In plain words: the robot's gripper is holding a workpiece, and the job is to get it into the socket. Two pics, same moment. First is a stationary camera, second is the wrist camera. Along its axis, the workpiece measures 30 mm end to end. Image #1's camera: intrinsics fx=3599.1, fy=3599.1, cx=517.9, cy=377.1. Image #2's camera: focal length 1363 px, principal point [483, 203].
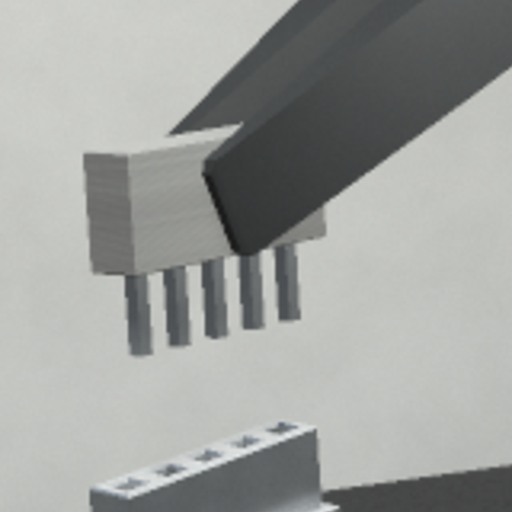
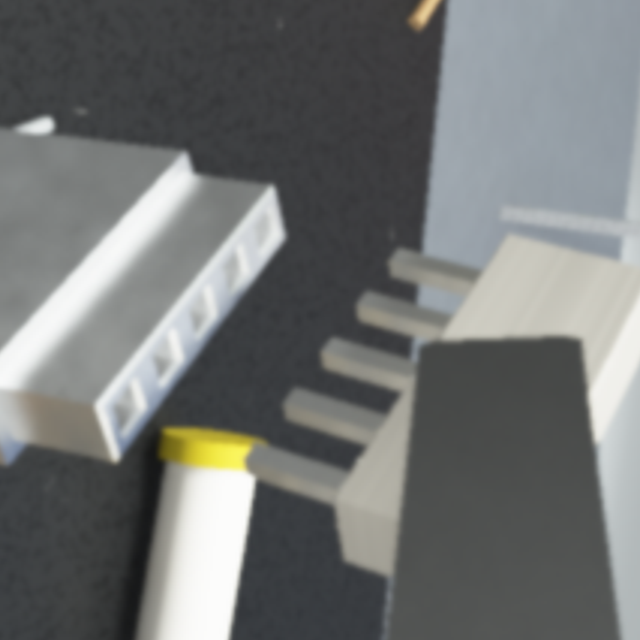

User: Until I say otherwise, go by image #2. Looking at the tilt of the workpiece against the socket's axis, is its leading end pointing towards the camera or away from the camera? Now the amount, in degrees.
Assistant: Away, 1 degree

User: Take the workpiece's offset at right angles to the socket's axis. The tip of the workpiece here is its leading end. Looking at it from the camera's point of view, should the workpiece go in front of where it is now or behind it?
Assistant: behind

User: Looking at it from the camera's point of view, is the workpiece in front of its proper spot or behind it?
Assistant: front

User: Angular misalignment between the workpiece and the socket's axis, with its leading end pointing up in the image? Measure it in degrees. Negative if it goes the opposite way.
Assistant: 6

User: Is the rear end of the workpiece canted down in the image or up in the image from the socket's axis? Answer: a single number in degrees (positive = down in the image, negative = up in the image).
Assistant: 6

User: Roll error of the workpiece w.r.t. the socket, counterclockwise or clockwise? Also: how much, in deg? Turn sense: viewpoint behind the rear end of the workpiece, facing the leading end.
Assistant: Counterclockwise, 2 degrees

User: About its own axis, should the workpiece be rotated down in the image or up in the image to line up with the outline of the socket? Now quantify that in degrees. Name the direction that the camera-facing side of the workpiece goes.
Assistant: Up, 2 degrees

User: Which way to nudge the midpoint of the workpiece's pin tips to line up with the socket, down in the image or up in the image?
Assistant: Up

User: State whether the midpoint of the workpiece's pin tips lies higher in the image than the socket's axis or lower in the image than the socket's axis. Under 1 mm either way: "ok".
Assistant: Lower

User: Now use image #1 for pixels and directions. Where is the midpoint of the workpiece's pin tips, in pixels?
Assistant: [217, 337]

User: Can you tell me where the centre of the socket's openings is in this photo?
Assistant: [205, 455]

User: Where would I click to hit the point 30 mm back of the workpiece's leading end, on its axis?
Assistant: [203, 136]

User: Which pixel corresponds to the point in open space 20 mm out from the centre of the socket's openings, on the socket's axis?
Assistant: [195, 326]

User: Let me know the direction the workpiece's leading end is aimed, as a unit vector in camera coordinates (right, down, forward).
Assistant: [0.05, 0.98, 0.18]

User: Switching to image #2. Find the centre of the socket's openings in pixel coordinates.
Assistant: [203, 312]

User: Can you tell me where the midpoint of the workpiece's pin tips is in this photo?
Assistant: [328, 352]

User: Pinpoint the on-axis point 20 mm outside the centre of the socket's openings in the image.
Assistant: [362, 339]

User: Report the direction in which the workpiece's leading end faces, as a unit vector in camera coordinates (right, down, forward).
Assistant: [-0.91, -0.22, 0.34]

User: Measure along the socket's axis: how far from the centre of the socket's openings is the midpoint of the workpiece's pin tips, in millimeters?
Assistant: 17.7 mm

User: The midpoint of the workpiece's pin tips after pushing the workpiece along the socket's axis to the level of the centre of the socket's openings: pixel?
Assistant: [186, 327]

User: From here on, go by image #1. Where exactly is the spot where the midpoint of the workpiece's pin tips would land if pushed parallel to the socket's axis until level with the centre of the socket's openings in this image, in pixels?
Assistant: [225, 450]
